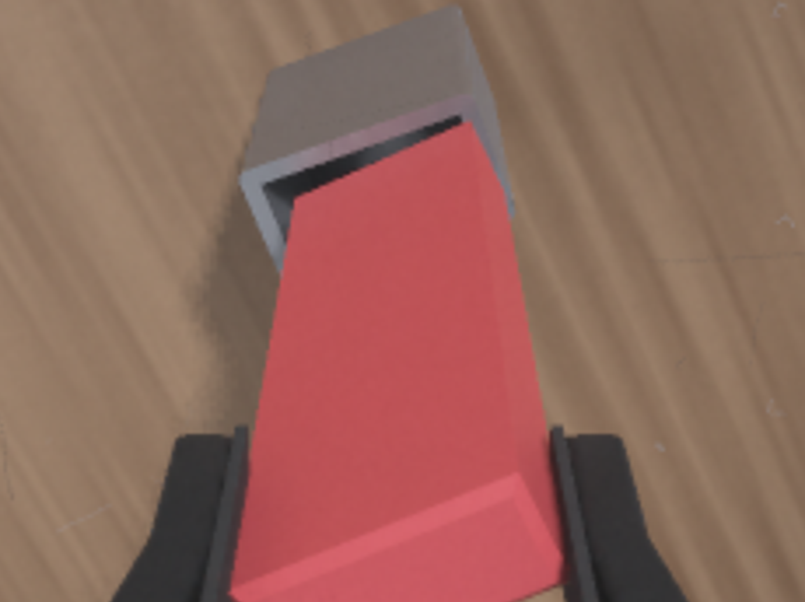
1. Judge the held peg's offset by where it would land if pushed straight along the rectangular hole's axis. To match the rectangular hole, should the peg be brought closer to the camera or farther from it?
Farther

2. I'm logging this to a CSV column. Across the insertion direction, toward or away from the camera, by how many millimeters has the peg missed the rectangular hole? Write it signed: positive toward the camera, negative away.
2

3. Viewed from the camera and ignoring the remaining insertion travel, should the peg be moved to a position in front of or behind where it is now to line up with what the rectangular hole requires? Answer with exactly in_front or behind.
behind

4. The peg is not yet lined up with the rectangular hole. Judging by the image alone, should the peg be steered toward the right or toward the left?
Toward the left

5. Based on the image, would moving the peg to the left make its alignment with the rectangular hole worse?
No

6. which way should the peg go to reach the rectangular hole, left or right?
left

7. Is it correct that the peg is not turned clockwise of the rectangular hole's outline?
Yes

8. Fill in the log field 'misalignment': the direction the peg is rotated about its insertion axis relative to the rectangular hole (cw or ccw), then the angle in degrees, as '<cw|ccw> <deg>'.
ccw 4.9

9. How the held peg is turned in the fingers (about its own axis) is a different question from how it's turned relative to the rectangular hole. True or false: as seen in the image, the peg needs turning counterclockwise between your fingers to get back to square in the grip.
False
